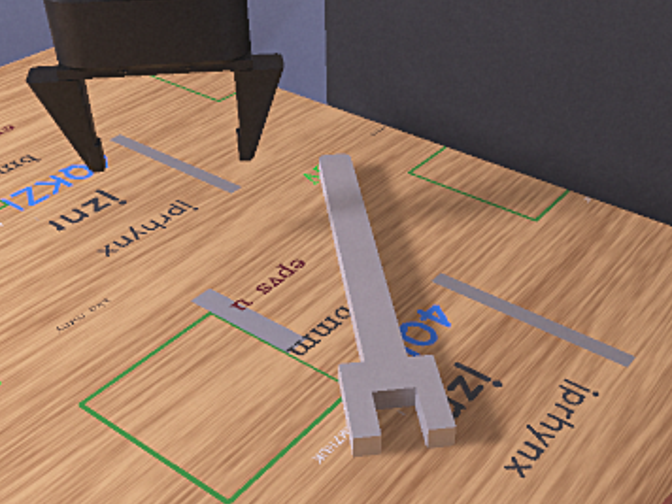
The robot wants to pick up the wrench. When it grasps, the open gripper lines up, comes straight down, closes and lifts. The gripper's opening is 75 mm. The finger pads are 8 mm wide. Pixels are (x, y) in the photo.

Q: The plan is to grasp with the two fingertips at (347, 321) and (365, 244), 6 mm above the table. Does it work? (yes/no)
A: no
